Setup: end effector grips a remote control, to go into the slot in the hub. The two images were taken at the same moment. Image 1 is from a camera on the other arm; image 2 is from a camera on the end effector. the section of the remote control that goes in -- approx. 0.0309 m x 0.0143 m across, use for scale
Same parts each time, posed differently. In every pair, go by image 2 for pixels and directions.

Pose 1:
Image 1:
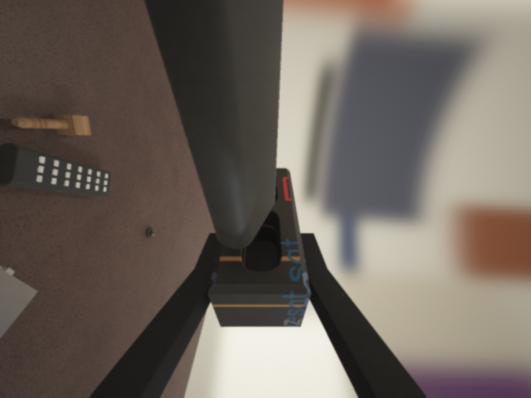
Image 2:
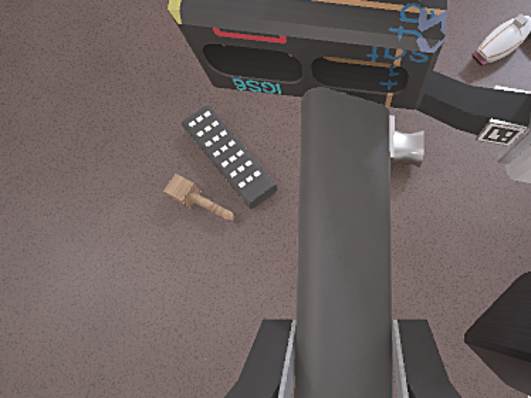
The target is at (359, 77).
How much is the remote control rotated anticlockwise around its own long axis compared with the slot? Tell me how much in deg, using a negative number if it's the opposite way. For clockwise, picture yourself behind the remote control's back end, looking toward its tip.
-25.3
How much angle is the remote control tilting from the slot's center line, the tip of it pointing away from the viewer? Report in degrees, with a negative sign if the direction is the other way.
0.0
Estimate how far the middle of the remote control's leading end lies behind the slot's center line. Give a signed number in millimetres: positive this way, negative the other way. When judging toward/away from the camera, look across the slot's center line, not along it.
+6
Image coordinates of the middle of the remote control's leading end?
(346, 106)

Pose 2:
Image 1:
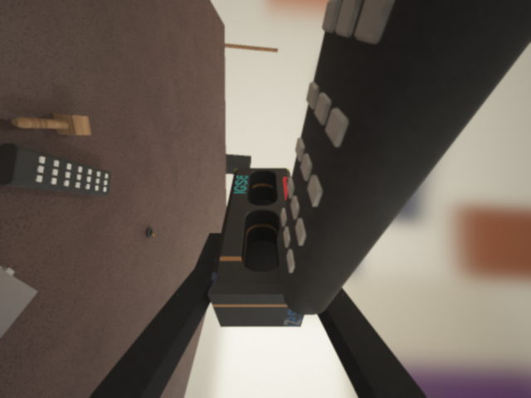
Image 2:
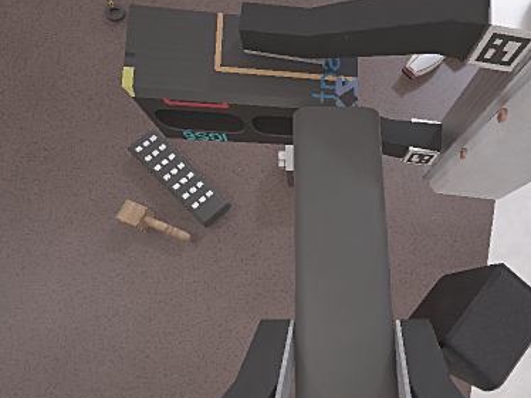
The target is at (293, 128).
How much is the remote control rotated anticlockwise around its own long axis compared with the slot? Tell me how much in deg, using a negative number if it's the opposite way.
+3.1
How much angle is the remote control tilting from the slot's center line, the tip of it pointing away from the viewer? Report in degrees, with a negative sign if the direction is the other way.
+5.8
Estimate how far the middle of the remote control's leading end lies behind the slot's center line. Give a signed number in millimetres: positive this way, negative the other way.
-13
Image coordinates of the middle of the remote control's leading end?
(336, 117)

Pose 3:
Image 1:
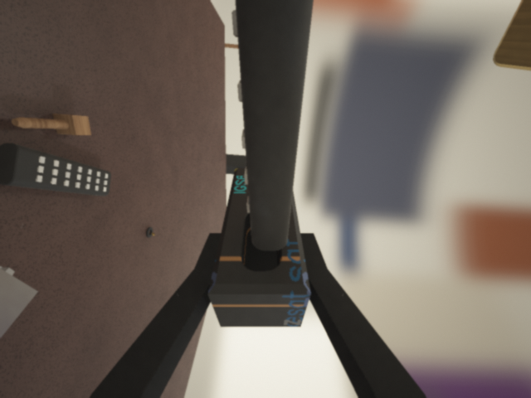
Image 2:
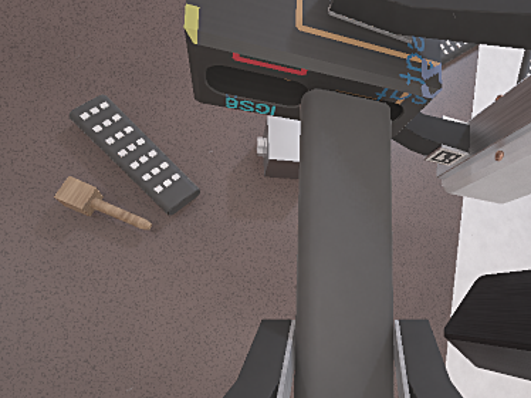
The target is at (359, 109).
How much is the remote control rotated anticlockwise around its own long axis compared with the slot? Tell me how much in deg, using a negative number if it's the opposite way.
+0.2
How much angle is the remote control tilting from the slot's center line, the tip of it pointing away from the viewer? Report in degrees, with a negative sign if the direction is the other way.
0.0
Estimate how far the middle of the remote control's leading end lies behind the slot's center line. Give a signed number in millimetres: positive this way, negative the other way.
-5
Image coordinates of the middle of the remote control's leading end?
(346, 106)

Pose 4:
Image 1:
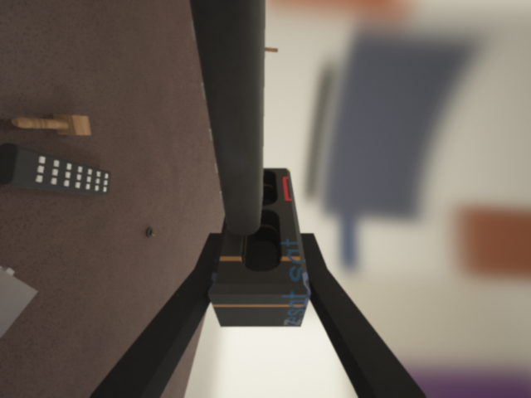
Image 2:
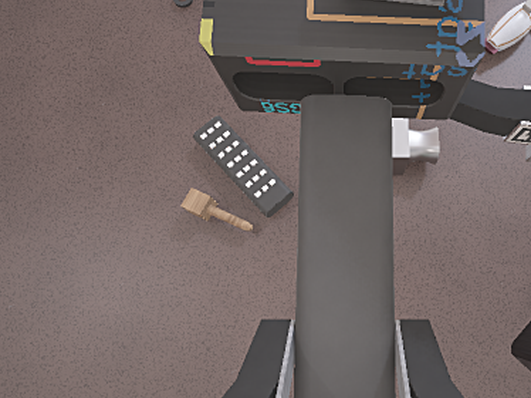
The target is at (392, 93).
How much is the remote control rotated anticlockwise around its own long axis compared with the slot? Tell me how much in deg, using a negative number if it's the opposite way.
-3.1
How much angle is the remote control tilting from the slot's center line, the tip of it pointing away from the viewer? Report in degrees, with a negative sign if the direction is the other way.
+1.0
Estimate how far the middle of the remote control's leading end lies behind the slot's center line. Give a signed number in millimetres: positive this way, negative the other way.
+7
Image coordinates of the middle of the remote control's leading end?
(346, 106)
